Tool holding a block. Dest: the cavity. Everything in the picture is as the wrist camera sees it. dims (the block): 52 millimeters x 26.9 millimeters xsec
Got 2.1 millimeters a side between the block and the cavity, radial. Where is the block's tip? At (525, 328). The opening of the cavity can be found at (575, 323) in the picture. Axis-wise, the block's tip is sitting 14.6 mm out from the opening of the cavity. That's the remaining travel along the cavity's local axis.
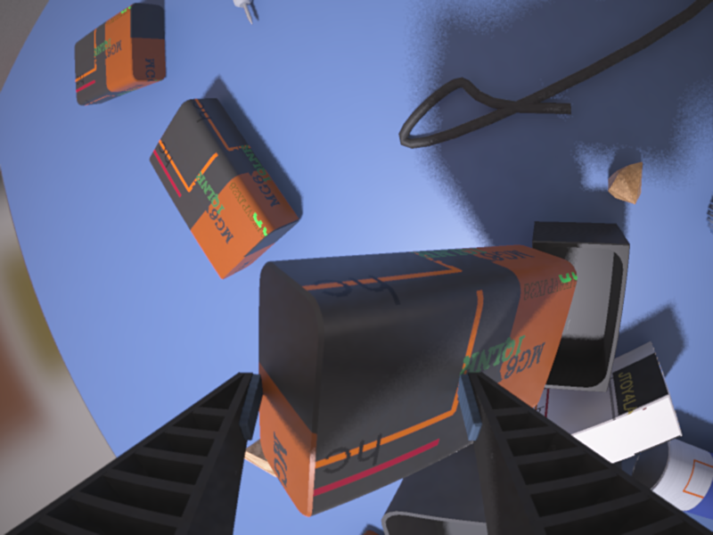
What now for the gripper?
Swing the block's back end 28.2 degrees right and 15.4 degrees away from the camera, pivoting on its tip. Roll it 9.2 degrees counterclockwise, as seen from its back end. Shift the block 18 mm right and 5 mm away from the camera. Then push it straight in.
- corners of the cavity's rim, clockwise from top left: (537, 246), (625, 249), (603, 388), (528, 383)
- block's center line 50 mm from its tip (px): (413, 365)
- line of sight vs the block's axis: 34.3 degrees
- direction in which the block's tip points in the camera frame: [0.83, -0.07, 0.56]
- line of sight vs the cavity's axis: 27.6 degrees
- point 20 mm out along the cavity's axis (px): (577, 352)
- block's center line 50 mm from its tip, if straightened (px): (505, 432)
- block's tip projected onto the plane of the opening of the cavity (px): (528, 309)
